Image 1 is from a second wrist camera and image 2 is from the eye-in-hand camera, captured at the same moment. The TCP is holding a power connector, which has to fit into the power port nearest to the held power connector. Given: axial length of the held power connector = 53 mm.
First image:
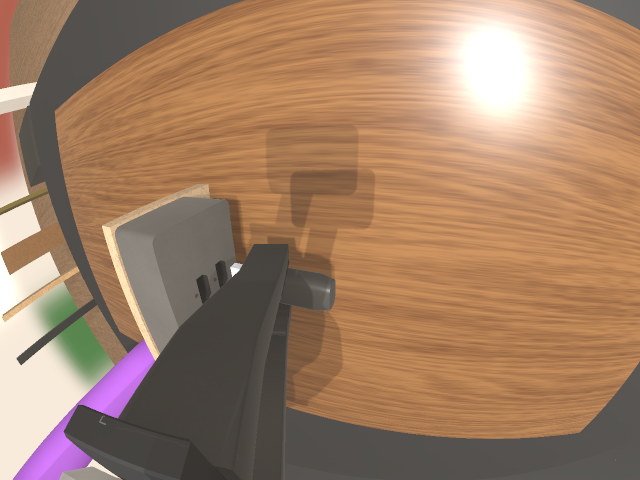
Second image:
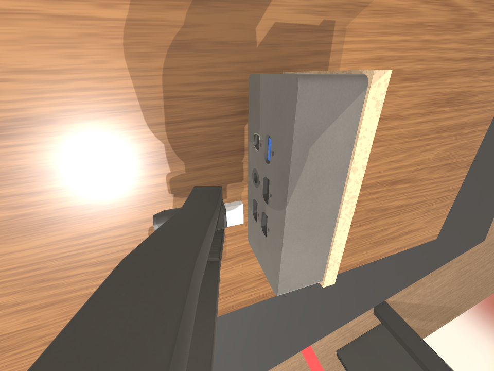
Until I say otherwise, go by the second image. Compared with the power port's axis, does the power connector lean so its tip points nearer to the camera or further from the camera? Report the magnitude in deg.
nearer, 1°
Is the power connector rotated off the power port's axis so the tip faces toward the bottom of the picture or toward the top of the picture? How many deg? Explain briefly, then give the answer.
Tip at (241, 210)
50 mm back along its center line: (161, 226)
If it were straight, that would be at (160, 225)
The difference has a component of 0.4 px toward the bottom of the picture
At about 1.71 px/mm, that's 0.4 / 1.71 = 0.2 mm
Its rear end leans asin(0.2 / 50) = 0° that way
Answer: 0°
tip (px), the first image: (236, 275)
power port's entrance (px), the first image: (222, 273)
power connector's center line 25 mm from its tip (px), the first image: (277, 284)
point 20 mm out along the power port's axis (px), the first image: (252, 280)
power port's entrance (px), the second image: (254, 209)
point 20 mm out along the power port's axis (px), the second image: (225, 215)
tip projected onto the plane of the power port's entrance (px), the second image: (254, 208)
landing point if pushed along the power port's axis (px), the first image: (223, 272)
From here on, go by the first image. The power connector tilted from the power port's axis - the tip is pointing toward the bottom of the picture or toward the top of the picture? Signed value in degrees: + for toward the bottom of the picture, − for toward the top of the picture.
1
